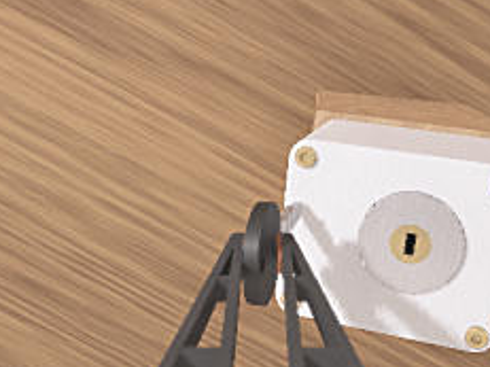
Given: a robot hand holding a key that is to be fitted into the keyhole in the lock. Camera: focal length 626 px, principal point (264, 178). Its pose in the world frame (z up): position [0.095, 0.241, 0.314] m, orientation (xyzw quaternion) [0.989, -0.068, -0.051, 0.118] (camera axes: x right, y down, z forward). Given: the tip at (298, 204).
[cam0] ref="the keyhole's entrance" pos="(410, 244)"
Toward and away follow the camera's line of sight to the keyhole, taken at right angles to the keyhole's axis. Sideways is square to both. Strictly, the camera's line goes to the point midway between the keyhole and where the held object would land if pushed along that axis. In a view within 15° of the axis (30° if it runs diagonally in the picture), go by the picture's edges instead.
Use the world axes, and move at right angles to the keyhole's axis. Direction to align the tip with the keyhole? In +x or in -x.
+x
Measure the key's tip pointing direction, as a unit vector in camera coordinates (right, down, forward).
[0.24, -0.23, 0.94]
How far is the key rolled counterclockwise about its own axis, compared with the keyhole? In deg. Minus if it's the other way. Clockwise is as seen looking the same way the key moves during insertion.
5
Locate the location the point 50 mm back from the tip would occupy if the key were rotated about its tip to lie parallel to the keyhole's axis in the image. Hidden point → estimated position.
(250, 257)
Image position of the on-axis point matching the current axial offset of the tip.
(410, 244)
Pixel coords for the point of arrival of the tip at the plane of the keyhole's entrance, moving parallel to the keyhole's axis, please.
(298, 204)
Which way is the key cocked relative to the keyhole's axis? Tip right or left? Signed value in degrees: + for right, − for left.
-2
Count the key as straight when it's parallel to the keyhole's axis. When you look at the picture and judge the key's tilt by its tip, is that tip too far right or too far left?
The tip is too far left.
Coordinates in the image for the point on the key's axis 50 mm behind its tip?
(257, 261)
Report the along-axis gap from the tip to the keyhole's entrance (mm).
0.2 mm
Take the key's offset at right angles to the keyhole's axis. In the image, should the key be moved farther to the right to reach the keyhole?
Yes
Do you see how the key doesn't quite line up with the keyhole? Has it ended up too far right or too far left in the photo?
It's ended up too far left.
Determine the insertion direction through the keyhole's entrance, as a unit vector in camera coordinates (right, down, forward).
[0.28, -0.21, 0.94]
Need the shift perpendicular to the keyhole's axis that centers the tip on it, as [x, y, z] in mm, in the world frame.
[32.1, -14.5, 7.0]
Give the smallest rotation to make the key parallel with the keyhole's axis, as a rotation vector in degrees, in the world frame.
[-1, -2, 0]
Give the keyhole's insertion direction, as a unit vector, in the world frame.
[0.19, -0.05, -0.98]
